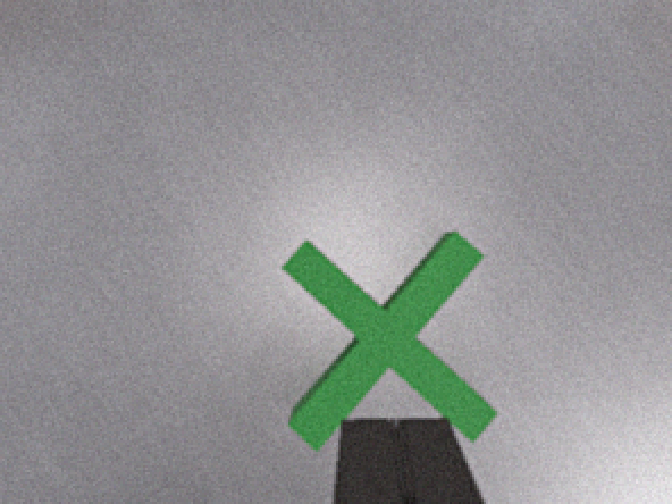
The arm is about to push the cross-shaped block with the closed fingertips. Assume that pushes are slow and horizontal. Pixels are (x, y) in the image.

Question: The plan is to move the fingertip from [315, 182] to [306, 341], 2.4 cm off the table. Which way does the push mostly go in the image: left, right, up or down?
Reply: down

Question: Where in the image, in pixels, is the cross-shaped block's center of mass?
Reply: [385, 334]

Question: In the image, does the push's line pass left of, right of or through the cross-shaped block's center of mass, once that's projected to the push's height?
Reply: Left of it

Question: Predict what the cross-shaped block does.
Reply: It slides, and turns counterclockwise by about 35° (seen from above).
